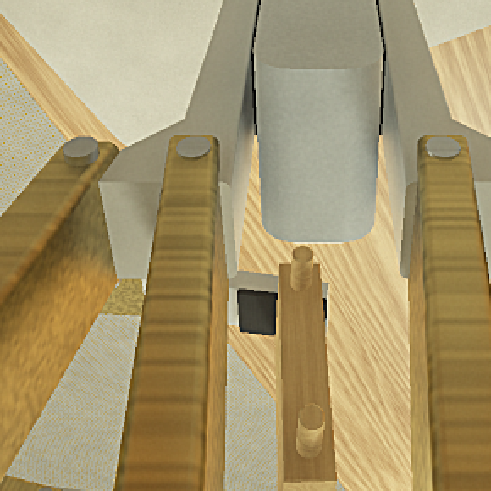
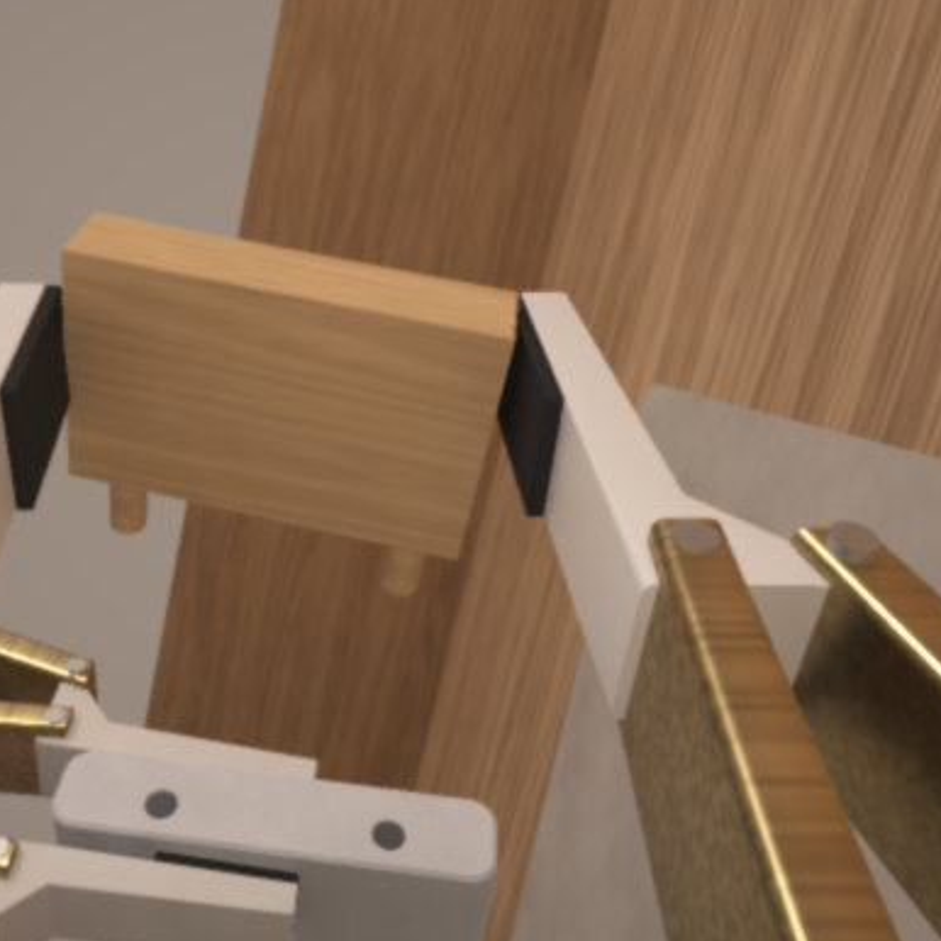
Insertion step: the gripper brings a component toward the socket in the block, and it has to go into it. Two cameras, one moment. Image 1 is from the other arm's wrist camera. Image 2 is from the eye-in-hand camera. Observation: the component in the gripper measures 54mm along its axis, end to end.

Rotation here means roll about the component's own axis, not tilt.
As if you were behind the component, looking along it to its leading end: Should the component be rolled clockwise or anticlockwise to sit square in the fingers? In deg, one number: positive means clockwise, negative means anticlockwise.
-12
